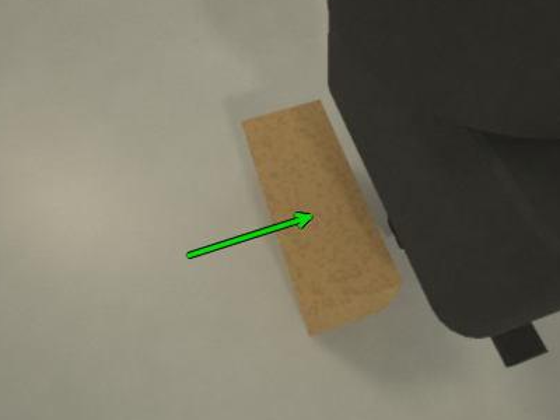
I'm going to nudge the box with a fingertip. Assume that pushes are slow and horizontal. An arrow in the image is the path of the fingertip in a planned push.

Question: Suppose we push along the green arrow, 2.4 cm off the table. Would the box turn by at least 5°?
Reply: No.
